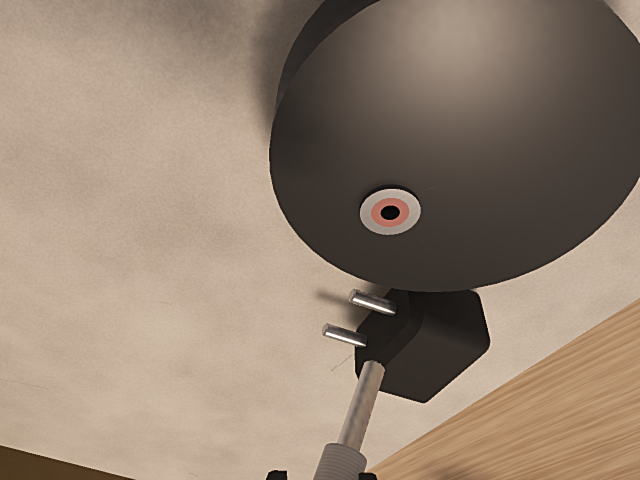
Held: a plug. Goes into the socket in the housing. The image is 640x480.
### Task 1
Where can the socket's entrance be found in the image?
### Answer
x=390, y=212
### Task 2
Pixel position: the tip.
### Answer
x=375, y=364
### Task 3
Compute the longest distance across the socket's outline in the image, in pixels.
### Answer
20 px
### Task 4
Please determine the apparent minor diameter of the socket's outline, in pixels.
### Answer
15 px
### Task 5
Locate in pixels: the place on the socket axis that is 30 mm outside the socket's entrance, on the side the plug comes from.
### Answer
x=400, y=309
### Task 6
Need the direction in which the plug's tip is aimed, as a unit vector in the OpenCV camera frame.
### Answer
[0.33, -0.68, 0.66]
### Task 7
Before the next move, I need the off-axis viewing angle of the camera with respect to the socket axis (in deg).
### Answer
41 degrees
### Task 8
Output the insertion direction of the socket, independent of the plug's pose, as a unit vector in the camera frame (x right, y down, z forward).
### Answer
[0.02, -0.69, 0.73]
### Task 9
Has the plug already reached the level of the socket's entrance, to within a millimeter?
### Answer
No
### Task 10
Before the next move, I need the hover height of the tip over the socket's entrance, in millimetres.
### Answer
42.9 mm
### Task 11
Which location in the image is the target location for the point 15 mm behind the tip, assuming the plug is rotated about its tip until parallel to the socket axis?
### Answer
x=379, y=441
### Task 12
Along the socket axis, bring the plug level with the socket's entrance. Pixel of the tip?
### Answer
x=366, y=213
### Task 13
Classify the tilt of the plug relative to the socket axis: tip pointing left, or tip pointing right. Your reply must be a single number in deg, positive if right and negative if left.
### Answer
+18
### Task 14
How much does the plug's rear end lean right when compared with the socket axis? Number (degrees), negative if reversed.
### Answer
-18
